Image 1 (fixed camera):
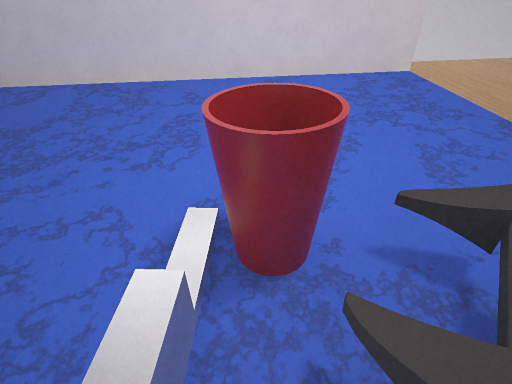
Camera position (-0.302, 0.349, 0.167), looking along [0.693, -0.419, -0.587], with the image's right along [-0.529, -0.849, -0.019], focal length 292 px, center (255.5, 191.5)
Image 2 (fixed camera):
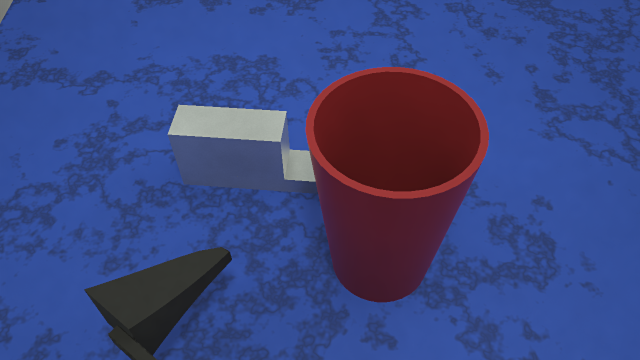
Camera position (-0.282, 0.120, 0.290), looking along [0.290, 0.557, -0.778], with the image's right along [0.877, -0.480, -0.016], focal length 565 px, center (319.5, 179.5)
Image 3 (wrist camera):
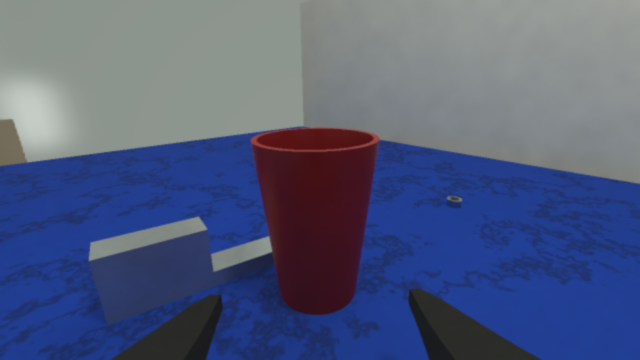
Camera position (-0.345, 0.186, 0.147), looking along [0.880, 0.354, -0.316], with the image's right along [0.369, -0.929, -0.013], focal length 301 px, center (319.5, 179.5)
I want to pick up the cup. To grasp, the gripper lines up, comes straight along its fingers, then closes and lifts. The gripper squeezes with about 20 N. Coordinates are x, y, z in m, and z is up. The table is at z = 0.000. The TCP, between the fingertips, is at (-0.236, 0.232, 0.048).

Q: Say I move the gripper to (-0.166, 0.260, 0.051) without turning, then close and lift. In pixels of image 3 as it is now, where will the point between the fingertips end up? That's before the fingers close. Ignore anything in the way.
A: (317, 221)

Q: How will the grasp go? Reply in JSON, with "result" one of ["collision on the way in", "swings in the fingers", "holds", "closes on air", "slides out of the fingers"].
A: {"result": "holds"}

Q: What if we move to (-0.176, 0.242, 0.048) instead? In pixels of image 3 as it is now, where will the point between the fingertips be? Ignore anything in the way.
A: (336, 235)

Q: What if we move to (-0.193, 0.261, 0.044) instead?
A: (300, 248)
